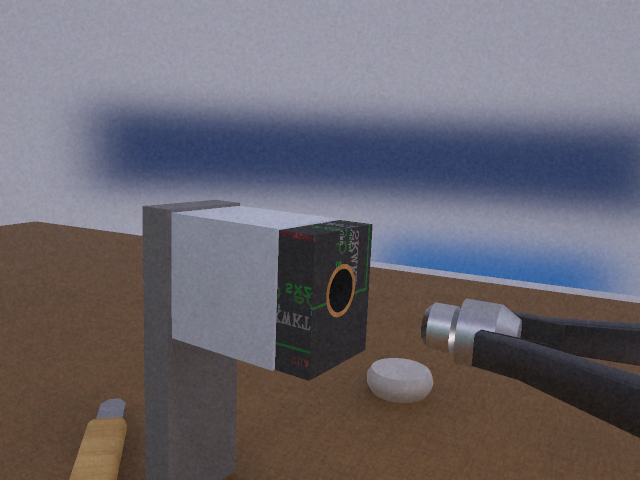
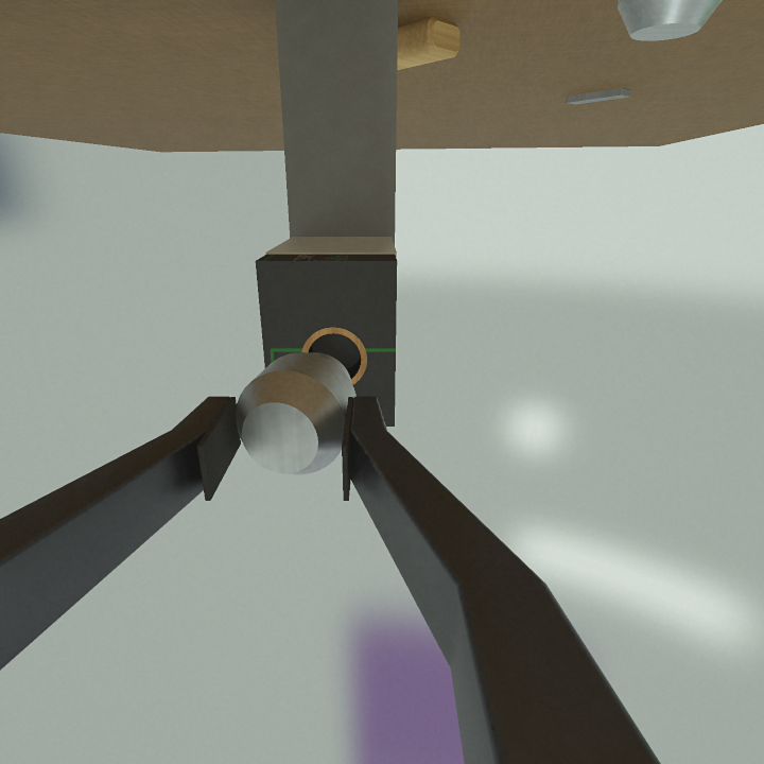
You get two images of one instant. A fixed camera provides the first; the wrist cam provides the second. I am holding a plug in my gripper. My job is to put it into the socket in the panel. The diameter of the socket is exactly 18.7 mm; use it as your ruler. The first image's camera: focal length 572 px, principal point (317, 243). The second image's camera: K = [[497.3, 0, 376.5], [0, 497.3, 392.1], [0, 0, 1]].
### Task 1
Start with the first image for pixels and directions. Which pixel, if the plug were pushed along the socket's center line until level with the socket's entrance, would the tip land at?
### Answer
(340, 305)
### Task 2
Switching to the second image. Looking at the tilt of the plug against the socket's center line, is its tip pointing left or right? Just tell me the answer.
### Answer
Right
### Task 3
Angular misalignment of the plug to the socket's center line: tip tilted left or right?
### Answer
Right
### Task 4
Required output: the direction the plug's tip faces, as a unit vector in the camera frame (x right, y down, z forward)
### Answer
[0.14, -0.36, 0.92]
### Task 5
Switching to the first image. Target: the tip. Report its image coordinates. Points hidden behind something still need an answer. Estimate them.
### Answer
(425, 324)
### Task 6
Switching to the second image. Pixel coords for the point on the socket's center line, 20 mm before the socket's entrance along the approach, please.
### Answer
(329, 380)
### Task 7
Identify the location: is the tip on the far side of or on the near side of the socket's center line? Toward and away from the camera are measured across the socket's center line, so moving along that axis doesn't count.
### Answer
Near side
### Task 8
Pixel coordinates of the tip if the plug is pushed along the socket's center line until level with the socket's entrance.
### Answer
(332, 341)
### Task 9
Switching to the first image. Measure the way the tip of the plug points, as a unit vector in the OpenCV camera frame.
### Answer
[-0.90, -0.13, 0.42]
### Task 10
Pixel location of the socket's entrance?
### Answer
(341, 290)
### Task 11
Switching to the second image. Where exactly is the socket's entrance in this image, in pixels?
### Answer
(334, 359)
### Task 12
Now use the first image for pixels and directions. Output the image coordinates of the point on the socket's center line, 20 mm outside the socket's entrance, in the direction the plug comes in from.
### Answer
(383, 299)
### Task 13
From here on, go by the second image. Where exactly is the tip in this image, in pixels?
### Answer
(320, 382)
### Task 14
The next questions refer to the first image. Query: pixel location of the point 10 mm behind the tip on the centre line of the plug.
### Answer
(451, 329)
